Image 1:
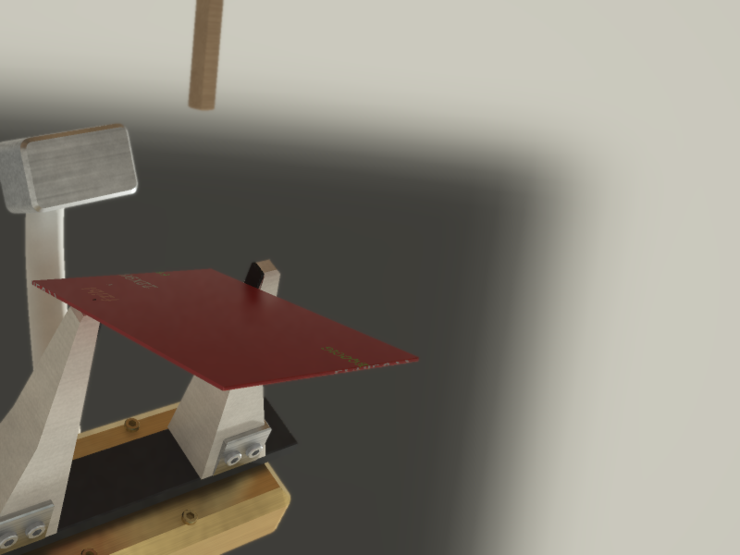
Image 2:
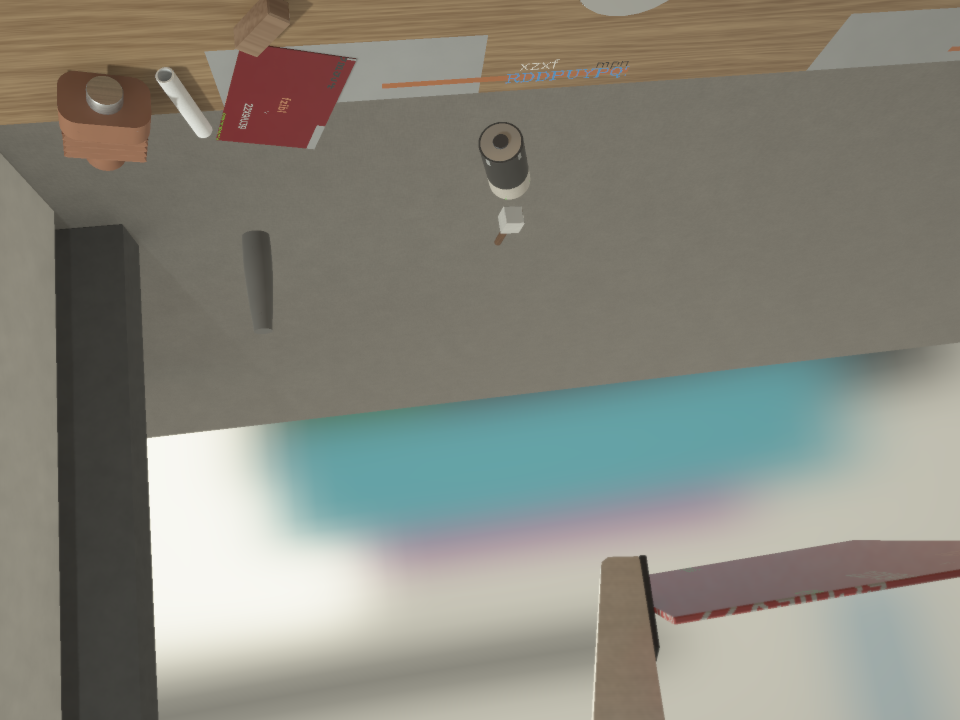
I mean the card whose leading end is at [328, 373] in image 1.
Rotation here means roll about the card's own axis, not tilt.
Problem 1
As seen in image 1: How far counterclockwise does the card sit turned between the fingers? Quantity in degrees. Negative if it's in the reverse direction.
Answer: -8
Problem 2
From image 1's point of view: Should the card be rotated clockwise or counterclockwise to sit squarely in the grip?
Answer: counterclockwise
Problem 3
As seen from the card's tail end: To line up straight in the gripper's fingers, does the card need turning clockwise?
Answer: yes
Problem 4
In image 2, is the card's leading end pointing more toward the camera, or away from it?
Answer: away
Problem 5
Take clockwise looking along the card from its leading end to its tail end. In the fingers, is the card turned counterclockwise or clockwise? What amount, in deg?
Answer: 8° clockwise
